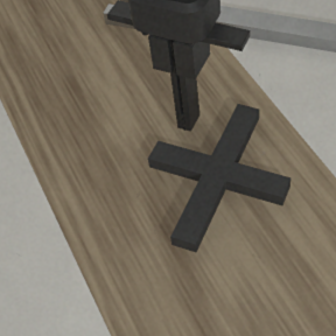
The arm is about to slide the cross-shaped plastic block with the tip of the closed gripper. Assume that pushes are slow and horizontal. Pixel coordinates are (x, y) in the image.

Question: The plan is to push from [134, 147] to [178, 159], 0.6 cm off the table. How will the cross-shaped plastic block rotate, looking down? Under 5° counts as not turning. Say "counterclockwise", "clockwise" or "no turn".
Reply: no turn
